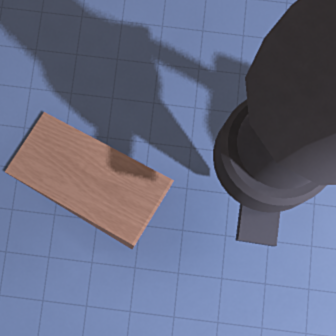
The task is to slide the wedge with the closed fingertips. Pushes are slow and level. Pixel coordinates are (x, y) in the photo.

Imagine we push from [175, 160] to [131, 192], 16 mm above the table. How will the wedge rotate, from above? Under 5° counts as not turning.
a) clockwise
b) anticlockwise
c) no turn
a
